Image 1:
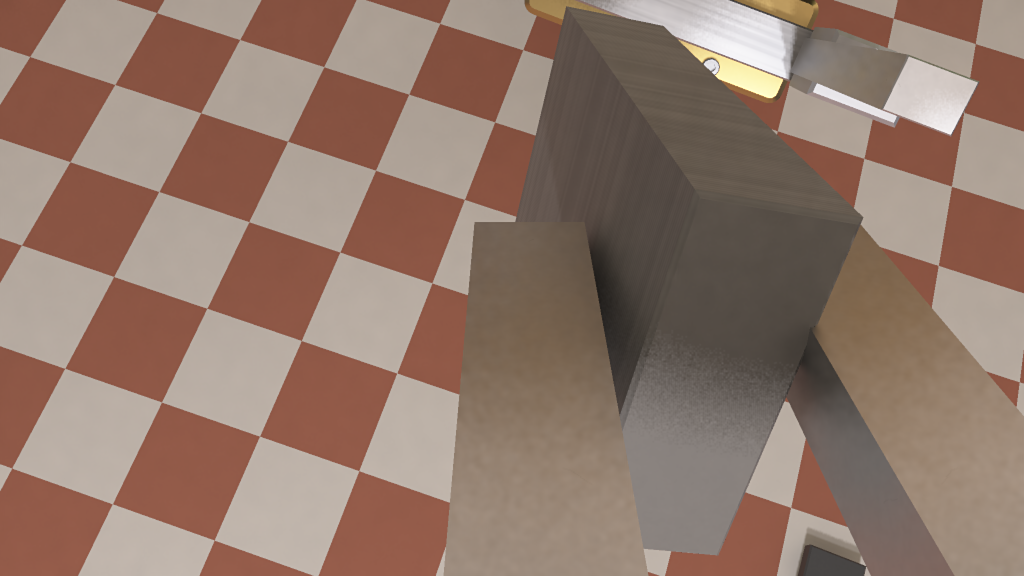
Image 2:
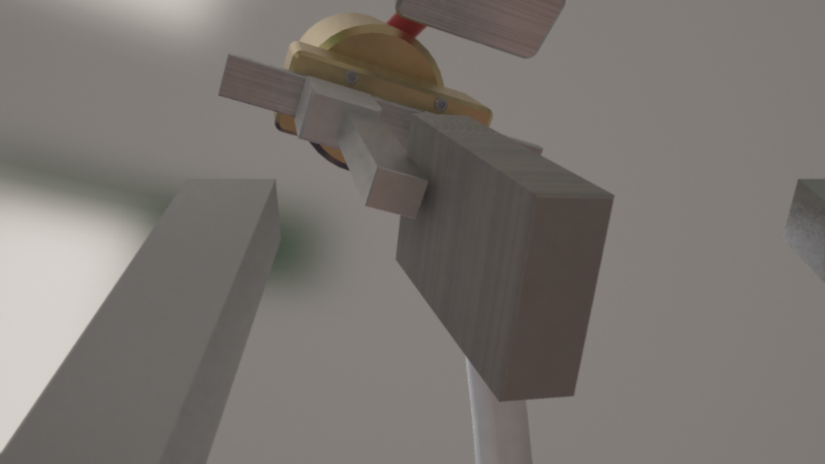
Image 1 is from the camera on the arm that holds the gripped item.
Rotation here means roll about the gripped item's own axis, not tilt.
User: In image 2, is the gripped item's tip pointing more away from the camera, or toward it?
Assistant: toward
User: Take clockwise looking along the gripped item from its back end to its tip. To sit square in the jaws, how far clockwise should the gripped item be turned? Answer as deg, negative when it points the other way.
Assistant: -12
